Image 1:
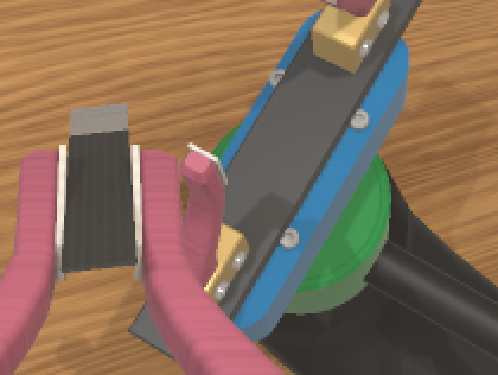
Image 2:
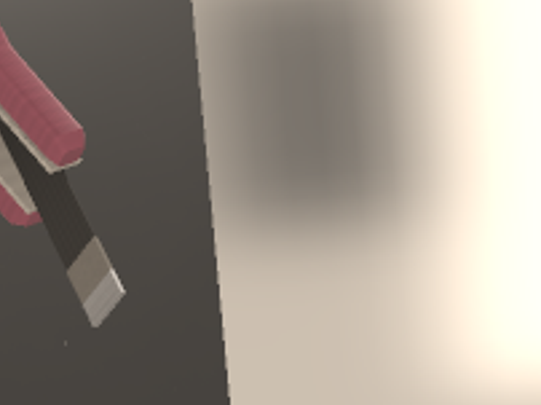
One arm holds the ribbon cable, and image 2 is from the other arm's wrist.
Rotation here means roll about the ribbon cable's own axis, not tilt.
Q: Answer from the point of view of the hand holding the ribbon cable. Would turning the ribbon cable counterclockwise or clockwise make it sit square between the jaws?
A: Clockwise

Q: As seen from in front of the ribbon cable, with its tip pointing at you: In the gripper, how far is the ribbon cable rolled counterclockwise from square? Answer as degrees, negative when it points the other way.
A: -7

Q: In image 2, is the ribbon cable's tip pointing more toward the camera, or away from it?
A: Toward
